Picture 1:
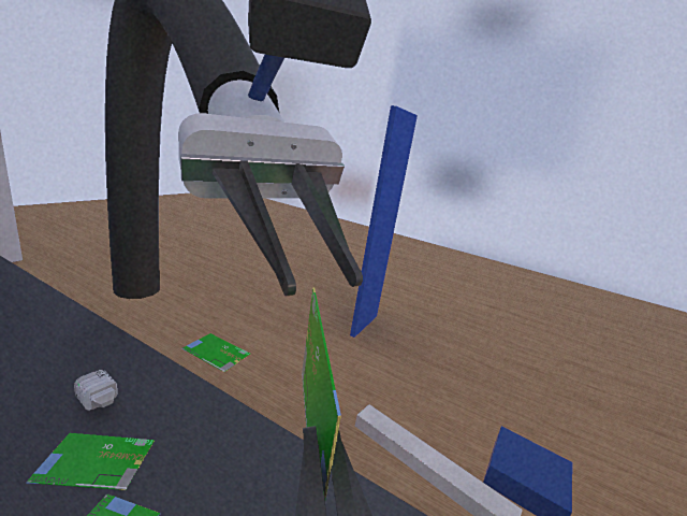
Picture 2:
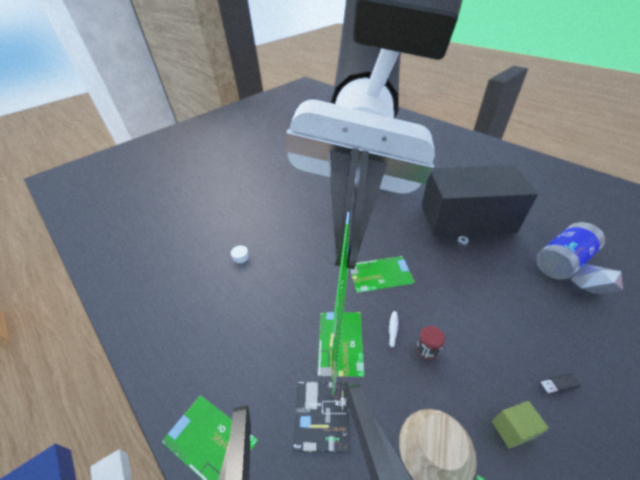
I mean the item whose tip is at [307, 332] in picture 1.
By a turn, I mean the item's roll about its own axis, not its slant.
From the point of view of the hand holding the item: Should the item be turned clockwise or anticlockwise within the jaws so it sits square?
anticlockwise
